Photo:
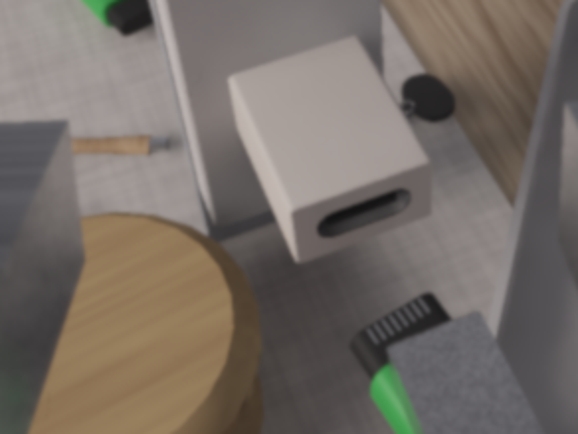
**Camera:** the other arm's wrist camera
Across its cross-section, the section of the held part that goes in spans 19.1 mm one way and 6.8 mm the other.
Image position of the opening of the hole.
(364,213)
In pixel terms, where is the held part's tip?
(391,319)
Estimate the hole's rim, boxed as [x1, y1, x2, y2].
[319, 190, 408, 236]
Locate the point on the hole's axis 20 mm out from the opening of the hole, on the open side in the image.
(404,290)
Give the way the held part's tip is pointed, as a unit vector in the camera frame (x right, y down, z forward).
[-0.54, -0.63, 0.55]
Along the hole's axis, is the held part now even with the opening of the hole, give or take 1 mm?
no
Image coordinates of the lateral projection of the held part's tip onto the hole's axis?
(412,307)
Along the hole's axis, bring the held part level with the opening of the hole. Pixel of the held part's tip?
(344,224)
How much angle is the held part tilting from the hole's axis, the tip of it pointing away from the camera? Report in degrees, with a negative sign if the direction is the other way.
-7
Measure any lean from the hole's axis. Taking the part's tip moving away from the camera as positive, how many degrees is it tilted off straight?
-7°
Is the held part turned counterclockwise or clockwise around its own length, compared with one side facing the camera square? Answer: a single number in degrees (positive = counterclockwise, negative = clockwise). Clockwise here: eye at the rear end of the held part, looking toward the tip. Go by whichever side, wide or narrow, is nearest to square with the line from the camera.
-17
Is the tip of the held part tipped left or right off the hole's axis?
left
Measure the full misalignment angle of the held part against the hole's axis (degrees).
11 degrees
